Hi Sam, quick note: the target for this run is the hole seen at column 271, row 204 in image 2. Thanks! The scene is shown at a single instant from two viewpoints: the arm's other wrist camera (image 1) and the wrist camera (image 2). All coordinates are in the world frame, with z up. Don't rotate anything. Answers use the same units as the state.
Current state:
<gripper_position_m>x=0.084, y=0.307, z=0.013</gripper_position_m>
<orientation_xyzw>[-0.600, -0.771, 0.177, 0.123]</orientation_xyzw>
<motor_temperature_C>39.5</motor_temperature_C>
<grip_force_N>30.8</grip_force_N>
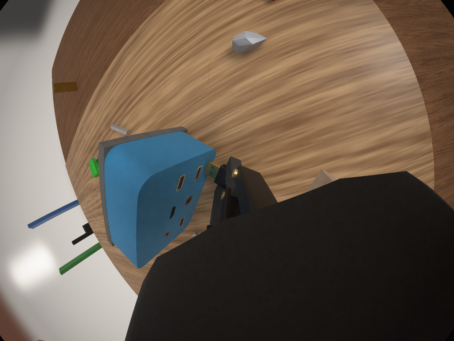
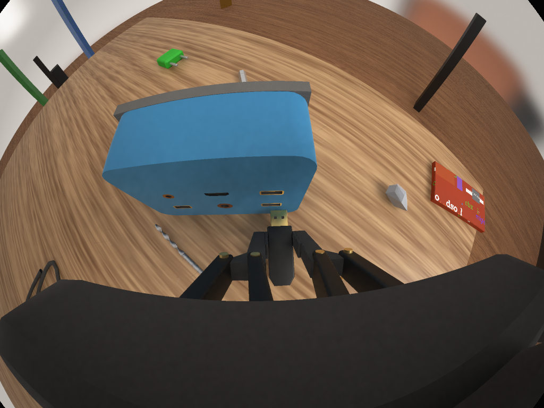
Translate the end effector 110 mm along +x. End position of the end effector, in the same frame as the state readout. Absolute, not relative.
x=0.194, y=0.307, z=0.013
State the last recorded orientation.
[-0.600, -0.771, 0.177, 0.123]
